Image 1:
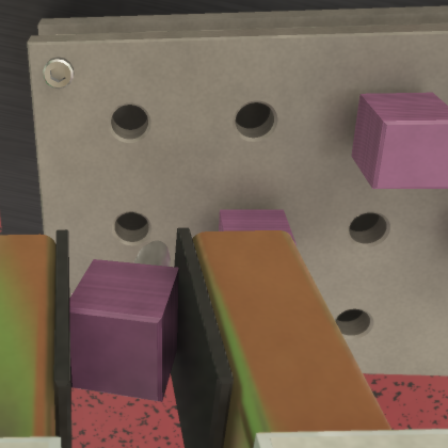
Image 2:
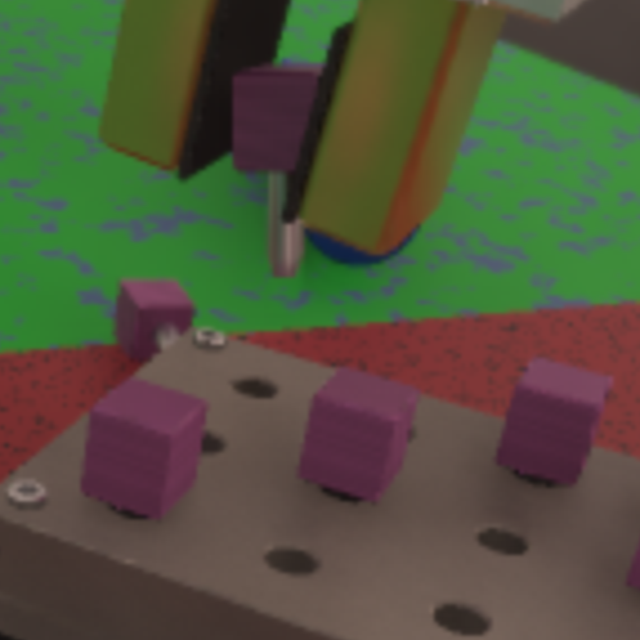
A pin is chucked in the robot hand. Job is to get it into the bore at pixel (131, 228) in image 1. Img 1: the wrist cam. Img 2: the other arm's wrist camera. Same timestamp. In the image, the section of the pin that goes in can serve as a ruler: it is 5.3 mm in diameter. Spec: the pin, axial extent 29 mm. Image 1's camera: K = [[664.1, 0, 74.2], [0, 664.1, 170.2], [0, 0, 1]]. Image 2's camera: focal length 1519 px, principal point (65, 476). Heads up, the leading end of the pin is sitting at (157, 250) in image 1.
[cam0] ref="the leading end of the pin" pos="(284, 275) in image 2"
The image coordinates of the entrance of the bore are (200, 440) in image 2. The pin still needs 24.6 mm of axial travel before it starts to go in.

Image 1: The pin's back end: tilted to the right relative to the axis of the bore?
no
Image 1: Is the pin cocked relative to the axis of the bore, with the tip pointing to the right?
yes
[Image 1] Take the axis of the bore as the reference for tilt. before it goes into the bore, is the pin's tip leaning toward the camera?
no
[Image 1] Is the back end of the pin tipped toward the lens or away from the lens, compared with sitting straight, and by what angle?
Toward the lens, 6°
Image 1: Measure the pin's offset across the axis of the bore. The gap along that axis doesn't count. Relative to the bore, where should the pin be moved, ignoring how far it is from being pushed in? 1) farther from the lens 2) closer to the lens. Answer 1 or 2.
1
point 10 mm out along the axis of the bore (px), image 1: (130, 256)
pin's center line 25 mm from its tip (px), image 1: (121, 337)
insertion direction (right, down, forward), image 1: [0.10, -0.44, 0.89]
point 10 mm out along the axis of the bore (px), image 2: (210, 380)
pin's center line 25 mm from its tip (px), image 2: (287, 99)
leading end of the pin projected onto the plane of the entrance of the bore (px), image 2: (257, 423)
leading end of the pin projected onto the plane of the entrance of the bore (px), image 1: (156, 181)
